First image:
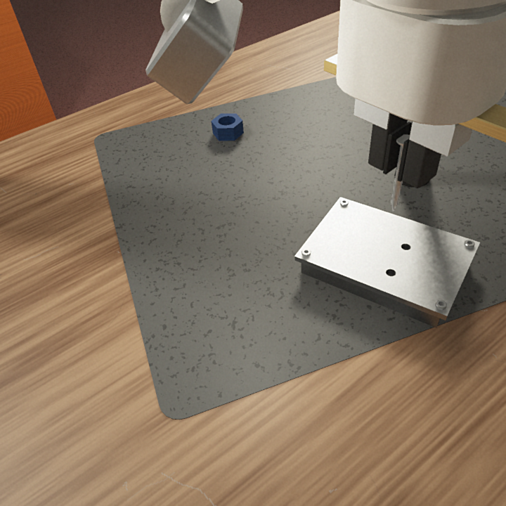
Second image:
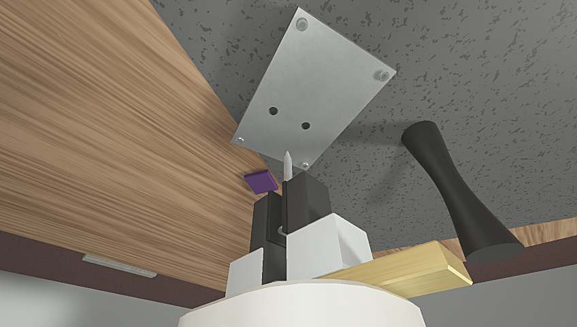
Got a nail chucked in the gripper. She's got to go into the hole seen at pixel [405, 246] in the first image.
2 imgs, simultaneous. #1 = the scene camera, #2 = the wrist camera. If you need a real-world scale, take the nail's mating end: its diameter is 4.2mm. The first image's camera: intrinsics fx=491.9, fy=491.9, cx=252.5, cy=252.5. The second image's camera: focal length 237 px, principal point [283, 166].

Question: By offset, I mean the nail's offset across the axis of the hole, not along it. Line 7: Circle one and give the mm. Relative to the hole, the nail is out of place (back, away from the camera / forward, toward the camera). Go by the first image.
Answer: Forward, toward the camera, 18 mm
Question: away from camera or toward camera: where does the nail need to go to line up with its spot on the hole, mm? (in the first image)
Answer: away from camera, 18 mm
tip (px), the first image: [393, 211]
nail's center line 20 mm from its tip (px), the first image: [398, 183]
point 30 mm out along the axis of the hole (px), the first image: [413, 212]
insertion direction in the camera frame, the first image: [0.07, 0.70, 0.71]
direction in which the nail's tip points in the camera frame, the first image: [0.07, 0.70, 0.71]
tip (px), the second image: [287, 151]
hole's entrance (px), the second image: [305, 125]
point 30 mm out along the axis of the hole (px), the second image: [309, 155]
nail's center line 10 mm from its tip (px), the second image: [287, 164]
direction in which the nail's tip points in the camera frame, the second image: [0.00, -0.73, 0.68]
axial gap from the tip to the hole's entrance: 43 mm
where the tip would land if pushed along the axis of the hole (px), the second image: [286, 106]
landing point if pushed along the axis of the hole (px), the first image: [384, 262]
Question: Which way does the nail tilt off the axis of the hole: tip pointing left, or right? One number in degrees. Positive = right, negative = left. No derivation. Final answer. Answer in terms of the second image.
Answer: 0.2
